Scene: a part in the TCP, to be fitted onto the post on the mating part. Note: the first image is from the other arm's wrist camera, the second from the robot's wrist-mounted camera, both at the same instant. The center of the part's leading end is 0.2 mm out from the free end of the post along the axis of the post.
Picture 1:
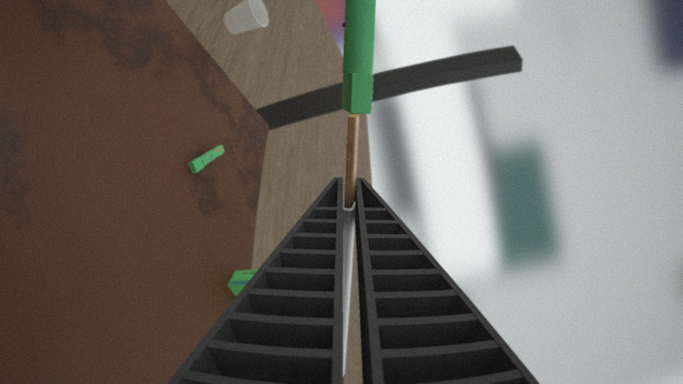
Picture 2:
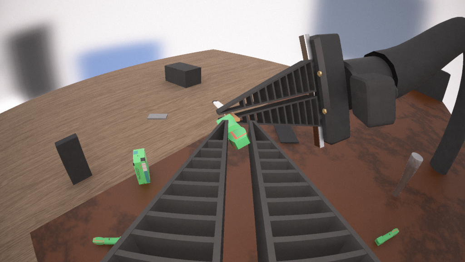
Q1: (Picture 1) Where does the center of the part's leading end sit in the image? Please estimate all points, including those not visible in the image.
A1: [355, 111]

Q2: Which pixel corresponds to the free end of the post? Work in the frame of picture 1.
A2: [353, 115]

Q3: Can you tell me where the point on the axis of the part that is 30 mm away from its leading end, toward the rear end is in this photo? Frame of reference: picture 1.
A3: [360, 12]

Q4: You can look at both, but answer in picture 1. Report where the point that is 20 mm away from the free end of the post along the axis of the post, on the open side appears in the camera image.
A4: [356, 44]

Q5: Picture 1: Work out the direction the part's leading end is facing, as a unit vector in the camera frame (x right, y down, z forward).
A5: [-0.03, 0.92, 0.40]

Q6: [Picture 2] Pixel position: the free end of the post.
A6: [235, 119]

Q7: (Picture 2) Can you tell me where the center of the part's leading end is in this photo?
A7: [224, 121]

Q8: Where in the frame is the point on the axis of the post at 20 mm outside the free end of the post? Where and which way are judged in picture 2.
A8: [242, 125]

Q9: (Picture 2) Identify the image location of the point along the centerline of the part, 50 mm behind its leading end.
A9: [241, 141]

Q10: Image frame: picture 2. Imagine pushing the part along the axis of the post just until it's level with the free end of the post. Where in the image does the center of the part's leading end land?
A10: [224, 121]

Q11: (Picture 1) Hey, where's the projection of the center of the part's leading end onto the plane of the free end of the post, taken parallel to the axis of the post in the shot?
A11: [355, 111]

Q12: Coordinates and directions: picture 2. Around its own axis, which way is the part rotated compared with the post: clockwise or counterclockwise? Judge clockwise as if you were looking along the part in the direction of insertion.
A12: Counterclockwise

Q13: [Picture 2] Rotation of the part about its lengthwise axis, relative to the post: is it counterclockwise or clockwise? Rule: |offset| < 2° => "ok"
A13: Counterclockwise

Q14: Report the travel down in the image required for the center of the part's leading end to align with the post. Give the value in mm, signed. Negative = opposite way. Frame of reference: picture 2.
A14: -0.7

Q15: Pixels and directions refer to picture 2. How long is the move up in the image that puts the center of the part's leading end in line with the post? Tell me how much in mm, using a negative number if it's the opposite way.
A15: +0.7

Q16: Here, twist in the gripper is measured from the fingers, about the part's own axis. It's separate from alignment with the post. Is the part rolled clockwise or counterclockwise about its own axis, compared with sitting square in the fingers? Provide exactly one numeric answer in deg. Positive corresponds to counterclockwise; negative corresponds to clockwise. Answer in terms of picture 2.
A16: +28

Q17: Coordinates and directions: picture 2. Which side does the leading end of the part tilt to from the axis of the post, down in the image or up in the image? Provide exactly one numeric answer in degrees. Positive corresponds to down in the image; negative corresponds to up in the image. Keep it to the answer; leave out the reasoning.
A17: 0
